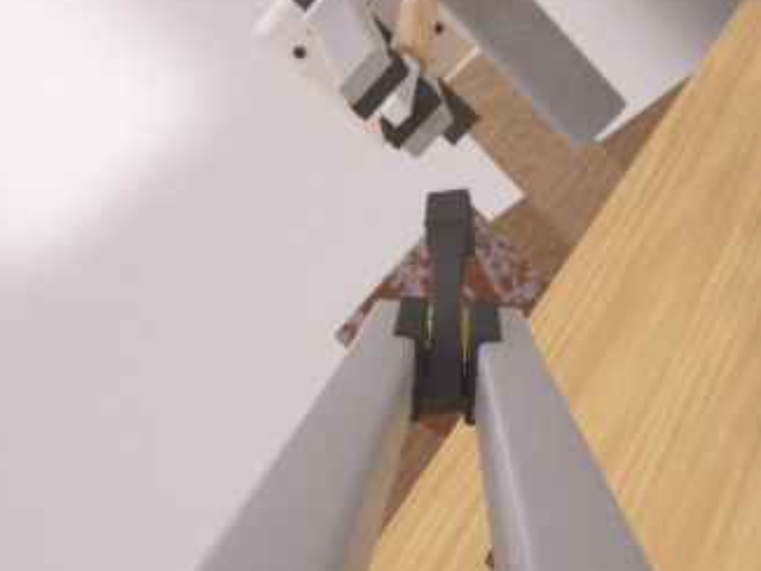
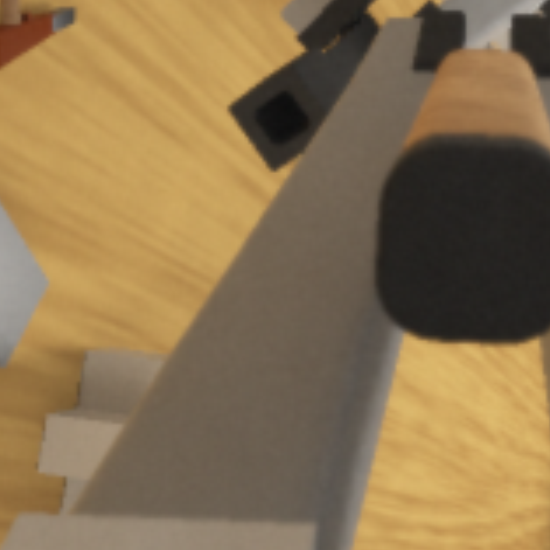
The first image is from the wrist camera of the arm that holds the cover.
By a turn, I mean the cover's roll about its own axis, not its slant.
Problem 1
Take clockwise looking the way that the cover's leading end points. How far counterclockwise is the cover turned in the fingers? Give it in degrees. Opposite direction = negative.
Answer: 12
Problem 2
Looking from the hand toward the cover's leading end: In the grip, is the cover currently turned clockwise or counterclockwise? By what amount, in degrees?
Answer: 12 degrees counterclockwise
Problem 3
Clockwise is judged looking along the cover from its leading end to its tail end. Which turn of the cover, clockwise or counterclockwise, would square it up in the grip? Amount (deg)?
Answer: 12 degrees counterclockwise
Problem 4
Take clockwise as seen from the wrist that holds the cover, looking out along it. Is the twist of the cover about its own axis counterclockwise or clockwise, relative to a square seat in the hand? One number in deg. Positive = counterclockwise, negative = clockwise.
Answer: 12
